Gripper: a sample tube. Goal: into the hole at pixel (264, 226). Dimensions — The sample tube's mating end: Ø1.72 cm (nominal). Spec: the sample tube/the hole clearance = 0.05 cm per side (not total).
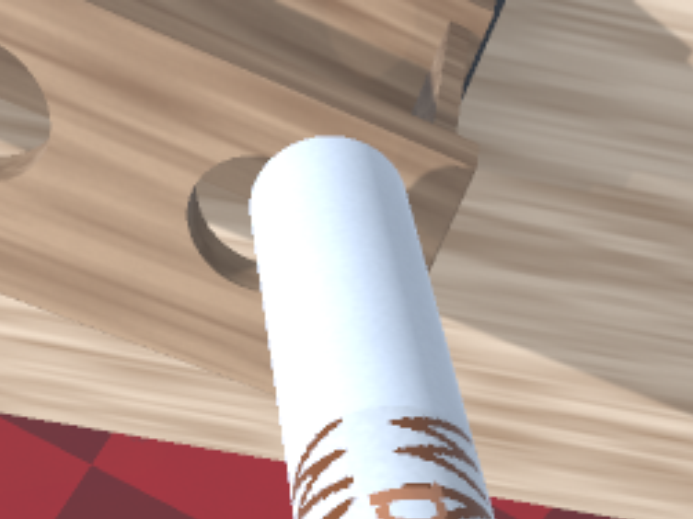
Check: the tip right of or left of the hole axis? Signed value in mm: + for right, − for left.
6.3
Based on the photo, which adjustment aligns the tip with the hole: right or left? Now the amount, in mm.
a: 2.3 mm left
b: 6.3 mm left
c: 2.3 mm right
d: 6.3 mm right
b
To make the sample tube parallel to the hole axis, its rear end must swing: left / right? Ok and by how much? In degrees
12.8° left
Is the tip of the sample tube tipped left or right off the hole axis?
Left
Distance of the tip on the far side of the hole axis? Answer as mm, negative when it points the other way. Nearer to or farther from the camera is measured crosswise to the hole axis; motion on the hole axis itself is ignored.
-12.1
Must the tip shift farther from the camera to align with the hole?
Yes
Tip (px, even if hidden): (328, 204)
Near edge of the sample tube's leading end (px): (345, 140)
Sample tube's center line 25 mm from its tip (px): (355, 336)
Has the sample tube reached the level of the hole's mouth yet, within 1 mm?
No
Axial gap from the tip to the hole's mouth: 11.1 mm
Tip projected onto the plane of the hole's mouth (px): (340, 154)
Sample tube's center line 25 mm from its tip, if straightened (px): (298, 332)
